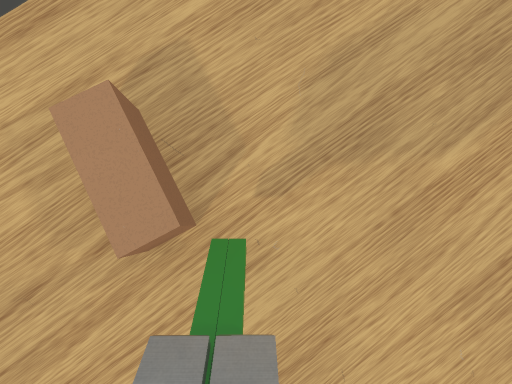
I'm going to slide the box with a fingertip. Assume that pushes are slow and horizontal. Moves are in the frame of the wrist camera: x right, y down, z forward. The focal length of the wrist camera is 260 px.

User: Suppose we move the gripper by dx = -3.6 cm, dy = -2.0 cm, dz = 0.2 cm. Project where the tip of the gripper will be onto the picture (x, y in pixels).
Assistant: (163, 206)

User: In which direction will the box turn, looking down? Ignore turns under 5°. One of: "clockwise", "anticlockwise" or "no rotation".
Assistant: clockwise
